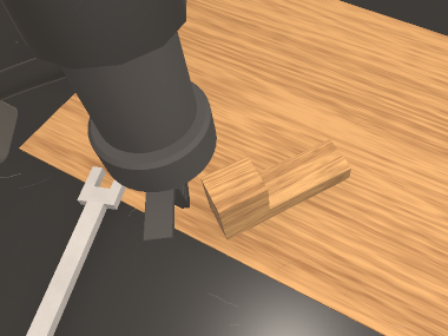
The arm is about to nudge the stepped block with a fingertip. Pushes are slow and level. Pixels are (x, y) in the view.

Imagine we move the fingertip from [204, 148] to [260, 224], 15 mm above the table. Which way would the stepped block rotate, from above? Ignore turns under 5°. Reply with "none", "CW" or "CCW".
CCW
